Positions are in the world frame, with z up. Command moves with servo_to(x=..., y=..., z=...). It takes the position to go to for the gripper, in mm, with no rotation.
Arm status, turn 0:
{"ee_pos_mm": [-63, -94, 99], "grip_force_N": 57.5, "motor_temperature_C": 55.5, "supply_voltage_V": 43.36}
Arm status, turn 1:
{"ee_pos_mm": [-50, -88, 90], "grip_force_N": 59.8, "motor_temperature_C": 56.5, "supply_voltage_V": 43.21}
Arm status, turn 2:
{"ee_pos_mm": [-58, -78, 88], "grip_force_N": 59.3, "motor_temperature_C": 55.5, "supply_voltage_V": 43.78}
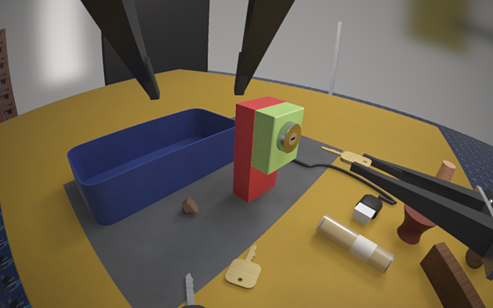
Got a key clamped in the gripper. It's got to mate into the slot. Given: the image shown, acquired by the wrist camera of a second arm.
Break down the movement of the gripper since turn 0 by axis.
[5, 16, -11]

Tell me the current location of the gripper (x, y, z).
[-58, -78, 88]

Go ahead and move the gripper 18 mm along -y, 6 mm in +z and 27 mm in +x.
servo_to(x=-31, y=-96, z=94)
